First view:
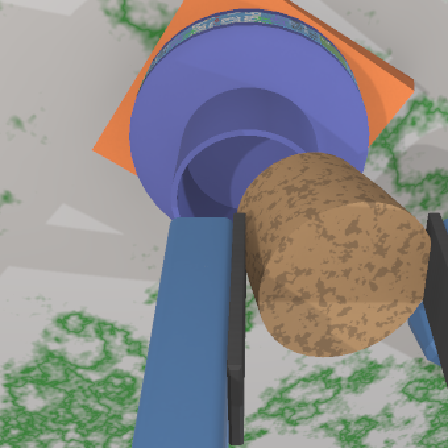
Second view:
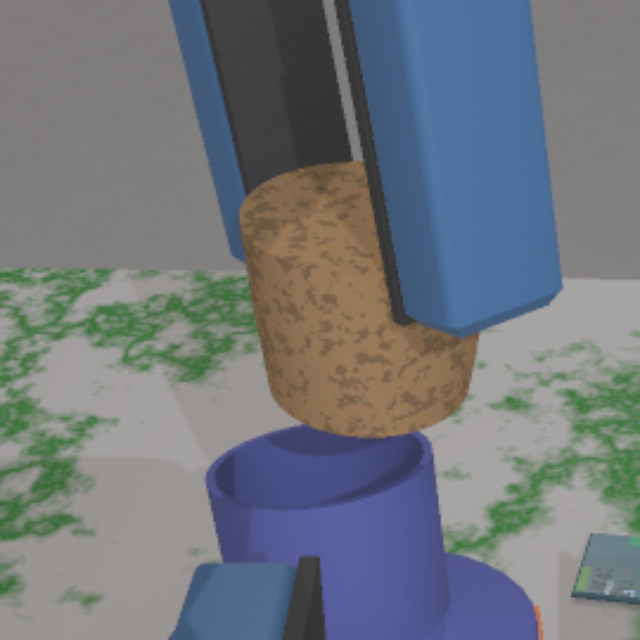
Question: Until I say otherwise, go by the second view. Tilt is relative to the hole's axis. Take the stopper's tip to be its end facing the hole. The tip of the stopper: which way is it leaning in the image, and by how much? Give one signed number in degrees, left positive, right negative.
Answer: 6°
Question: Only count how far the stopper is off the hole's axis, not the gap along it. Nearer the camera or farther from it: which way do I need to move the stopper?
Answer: Farther from it.
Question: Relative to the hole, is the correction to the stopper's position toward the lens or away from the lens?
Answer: Away from the lens
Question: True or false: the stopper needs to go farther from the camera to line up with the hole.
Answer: True
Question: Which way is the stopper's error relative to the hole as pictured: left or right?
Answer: Right
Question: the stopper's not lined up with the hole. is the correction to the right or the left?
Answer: to the left
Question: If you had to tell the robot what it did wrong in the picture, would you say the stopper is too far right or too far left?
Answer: I'd say it's too far right.
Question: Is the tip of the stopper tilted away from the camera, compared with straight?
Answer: Yes
